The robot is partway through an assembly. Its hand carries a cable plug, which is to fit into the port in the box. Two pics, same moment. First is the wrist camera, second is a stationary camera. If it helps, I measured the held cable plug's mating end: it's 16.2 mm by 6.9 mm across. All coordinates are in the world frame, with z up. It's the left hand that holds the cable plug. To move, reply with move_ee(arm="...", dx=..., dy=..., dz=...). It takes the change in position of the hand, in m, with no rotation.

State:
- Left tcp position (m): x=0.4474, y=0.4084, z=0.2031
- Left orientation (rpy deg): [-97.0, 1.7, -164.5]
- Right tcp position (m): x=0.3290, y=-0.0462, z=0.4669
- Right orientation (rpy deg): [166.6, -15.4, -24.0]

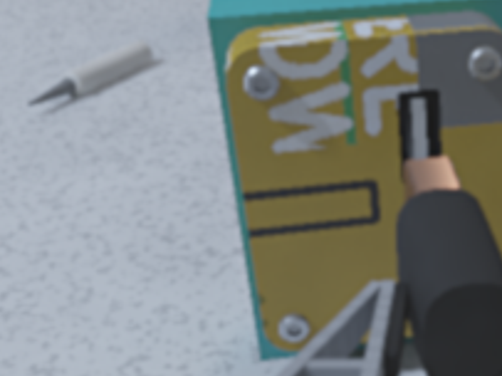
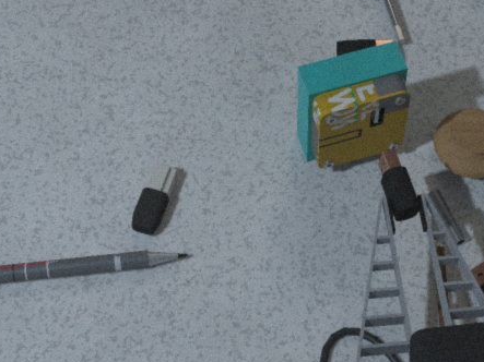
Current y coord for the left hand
0.4084 m
